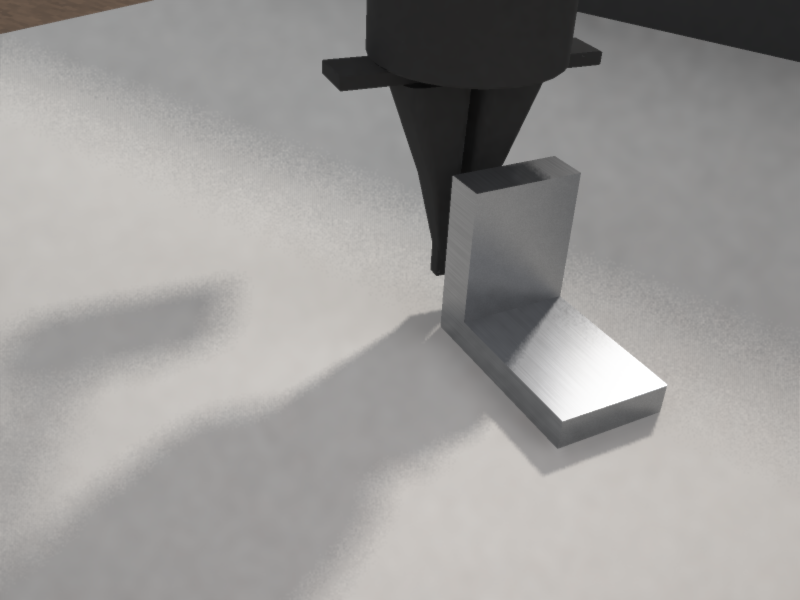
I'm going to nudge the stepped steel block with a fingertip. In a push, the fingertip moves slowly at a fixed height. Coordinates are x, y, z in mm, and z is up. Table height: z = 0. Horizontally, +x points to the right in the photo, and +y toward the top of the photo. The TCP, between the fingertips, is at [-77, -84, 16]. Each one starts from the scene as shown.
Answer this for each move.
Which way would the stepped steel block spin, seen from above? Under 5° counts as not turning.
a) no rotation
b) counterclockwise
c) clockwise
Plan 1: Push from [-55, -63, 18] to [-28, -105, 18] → c
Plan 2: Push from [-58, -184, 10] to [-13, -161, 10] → b
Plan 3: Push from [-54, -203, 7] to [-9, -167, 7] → b
